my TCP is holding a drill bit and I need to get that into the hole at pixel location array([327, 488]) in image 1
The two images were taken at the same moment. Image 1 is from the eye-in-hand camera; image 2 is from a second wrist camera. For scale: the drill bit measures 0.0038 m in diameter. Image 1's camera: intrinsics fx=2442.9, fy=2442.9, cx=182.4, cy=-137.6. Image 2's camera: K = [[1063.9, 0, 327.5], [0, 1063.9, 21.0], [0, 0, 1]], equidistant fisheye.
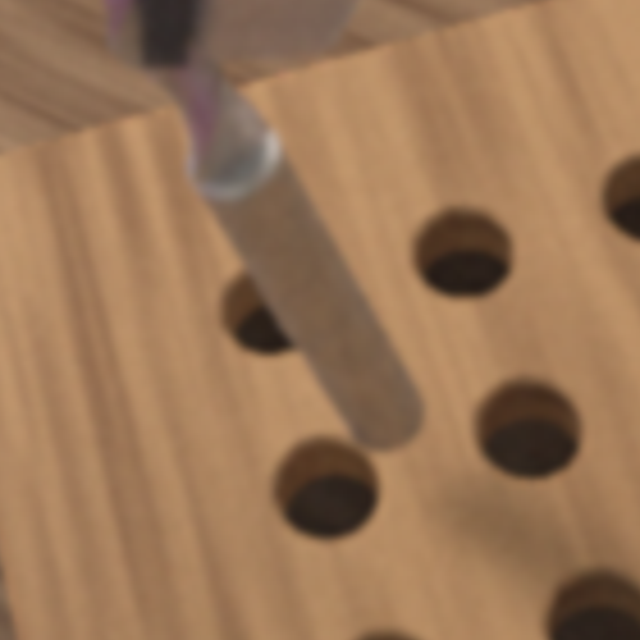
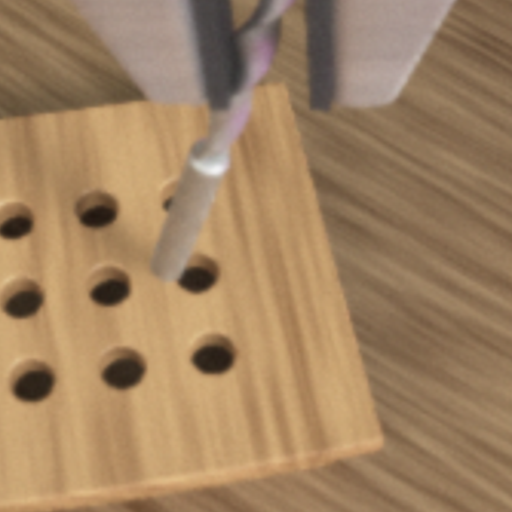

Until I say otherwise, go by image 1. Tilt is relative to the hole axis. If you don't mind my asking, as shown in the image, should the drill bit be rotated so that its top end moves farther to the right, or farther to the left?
Its top end should move 10.8° farther to the right.

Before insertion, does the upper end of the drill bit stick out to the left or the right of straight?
left

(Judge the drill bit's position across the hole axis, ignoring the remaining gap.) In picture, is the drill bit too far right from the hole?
Yes

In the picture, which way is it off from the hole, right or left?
right

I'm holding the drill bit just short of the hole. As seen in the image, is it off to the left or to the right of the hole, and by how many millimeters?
To the right, 3.4 mm

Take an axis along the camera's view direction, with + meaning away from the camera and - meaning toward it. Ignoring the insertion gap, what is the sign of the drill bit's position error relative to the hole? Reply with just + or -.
+
